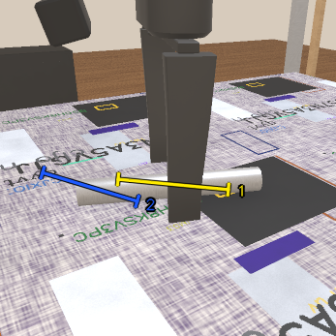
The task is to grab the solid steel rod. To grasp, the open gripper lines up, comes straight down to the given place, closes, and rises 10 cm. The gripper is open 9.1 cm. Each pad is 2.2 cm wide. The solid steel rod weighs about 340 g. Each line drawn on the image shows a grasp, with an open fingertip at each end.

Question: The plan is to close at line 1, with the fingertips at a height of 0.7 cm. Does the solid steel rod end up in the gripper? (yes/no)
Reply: no
